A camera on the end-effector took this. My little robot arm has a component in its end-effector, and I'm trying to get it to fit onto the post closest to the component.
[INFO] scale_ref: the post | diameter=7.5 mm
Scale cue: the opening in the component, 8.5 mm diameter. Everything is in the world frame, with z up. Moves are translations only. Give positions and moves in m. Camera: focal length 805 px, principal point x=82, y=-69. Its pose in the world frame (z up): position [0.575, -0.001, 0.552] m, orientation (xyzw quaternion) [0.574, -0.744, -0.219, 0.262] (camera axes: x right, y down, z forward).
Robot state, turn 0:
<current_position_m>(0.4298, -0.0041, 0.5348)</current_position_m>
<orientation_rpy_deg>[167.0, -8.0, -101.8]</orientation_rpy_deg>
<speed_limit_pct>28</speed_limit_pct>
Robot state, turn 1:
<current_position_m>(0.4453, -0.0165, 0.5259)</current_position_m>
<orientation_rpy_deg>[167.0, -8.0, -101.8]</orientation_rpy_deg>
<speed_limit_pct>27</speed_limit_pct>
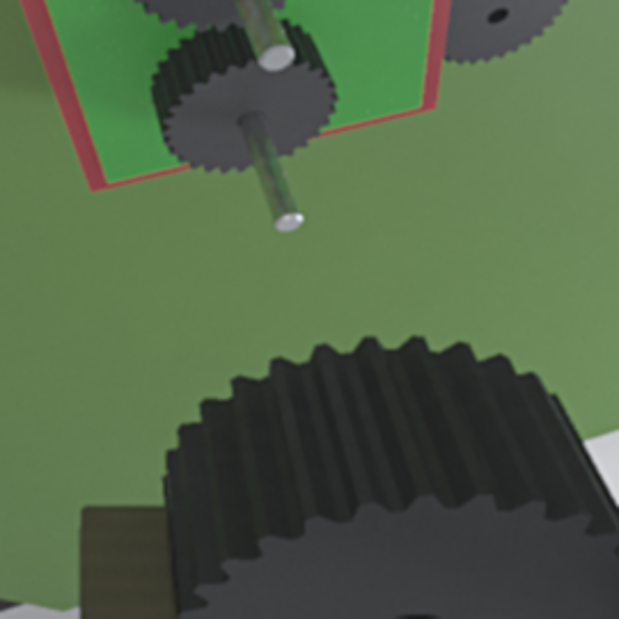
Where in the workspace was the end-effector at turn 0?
(0.4298, -0.0041, 0.5348)
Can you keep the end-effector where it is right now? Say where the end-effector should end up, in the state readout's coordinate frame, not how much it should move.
(0.4453, -0.0165, 0.5259)
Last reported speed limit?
27%
